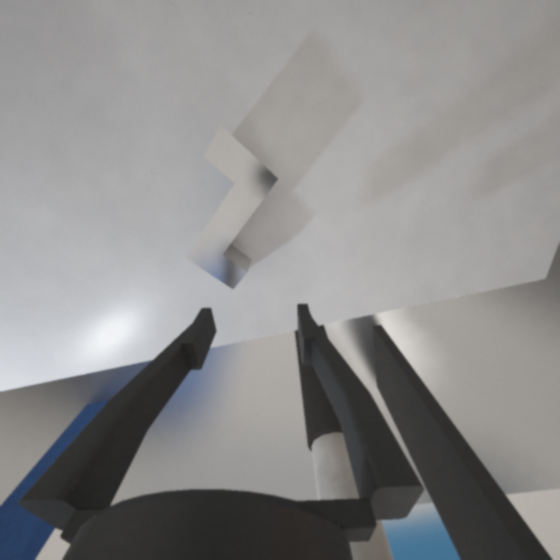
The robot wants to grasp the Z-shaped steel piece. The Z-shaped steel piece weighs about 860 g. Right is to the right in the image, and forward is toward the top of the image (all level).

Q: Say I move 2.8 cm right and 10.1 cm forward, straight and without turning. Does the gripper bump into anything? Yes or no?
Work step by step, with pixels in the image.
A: Path of the gripper's tip: (255, 318) to (295, 174)
Height above the table: 6.6 cm to 6.6 cm
Nothing is in the way.
Answer: No

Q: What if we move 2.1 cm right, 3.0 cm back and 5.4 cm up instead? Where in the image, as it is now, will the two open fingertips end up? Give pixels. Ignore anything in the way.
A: (231, 411) and (336, 407)

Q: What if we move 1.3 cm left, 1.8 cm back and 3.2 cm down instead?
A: (213, 315) and (280, 312)

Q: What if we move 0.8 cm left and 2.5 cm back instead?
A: (208, 343) and (286, 339)

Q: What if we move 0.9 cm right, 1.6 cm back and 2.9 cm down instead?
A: (234, 314) and (303, 311)

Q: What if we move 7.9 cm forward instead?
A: (196, 217) and (302, 212)

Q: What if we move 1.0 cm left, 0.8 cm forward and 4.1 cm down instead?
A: (214, 287) and (282, 283)

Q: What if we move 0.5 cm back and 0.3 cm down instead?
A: (216, 321) and (296, 318)

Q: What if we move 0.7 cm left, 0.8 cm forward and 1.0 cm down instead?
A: (208, 304) and (288, 300)
